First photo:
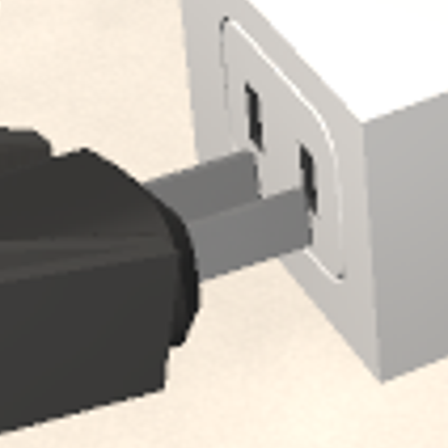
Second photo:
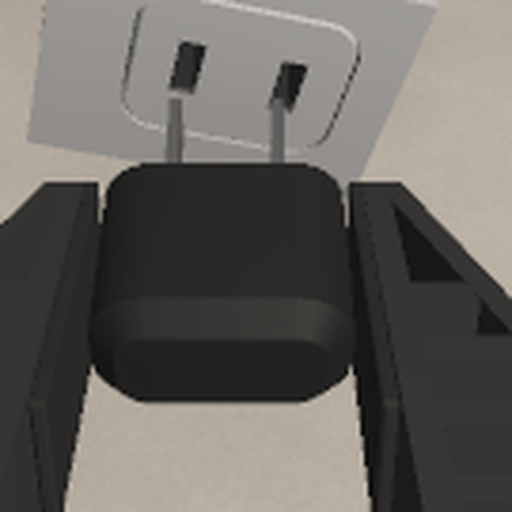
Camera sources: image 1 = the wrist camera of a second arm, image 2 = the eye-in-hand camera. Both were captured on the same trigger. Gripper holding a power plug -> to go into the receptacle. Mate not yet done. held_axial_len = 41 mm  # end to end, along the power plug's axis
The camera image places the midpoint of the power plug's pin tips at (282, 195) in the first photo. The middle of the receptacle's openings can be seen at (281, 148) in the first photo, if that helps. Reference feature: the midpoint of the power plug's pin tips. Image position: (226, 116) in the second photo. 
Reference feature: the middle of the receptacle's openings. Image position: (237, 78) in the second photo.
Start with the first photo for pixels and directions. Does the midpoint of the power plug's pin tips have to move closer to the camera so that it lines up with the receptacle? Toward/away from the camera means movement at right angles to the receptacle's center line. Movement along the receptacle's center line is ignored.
Yes
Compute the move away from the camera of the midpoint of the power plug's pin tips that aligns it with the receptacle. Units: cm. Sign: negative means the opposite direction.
-0.40
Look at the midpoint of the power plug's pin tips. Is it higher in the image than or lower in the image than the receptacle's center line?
Lower
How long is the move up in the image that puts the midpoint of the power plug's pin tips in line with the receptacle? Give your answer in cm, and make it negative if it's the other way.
0.48
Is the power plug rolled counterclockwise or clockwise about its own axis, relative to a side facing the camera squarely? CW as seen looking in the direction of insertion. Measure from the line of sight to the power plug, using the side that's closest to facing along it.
Clockwise
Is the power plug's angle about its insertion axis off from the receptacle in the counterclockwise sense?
Yes.
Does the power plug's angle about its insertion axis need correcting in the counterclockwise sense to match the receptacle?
No.
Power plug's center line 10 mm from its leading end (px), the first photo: (198, 222)
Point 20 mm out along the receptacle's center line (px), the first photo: (110, 210)
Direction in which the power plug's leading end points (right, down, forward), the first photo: [0.90, -0.23, 0.37]
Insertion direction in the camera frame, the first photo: [0.90, -0.28, 0.34]
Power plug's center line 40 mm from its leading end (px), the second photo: (221, 366)
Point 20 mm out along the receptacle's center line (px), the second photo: (234, 196)
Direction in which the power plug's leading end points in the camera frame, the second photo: [0.00, -0.71, 0.70]
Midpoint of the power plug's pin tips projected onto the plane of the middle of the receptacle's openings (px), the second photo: (226, 114)
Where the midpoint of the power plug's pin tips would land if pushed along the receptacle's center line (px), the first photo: (285, 194)
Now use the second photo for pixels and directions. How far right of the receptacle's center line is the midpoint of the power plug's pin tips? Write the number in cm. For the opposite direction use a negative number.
-0.12
